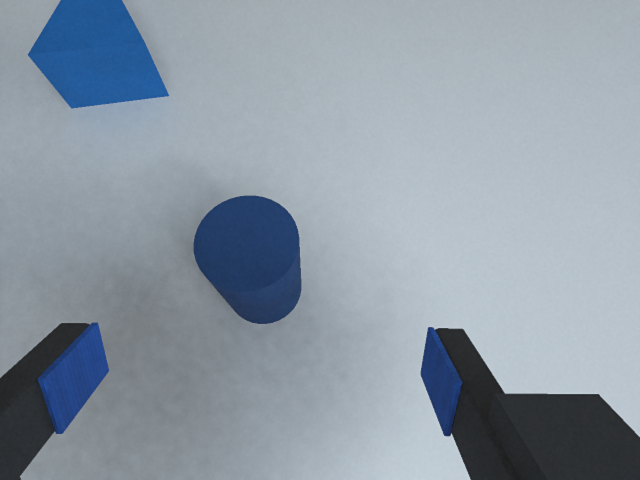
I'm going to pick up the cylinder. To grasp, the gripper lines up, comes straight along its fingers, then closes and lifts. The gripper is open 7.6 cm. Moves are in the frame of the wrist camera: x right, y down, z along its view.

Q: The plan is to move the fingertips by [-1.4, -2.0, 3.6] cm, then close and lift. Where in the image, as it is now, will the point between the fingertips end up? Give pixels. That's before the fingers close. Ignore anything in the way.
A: [240, 257]

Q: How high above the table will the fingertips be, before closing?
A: 3.0 cm

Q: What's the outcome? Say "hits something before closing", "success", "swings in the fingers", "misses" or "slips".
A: success
